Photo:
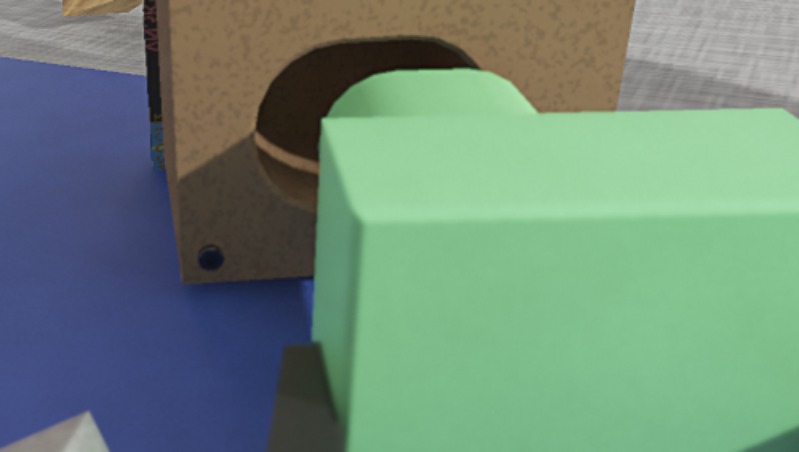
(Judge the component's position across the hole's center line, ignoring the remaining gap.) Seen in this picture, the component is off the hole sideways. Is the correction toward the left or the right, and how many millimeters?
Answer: Toward the left, 7.5 mm
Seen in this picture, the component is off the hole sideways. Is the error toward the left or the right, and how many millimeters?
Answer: Toward the right, 7.5 mm
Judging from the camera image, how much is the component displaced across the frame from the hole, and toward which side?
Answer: 7.5 mm toward the right
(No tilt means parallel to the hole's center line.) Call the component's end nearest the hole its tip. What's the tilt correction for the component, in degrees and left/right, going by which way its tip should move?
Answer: 4° left
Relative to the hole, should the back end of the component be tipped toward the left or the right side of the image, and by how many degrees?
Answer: Toward the right side, 4 degrees
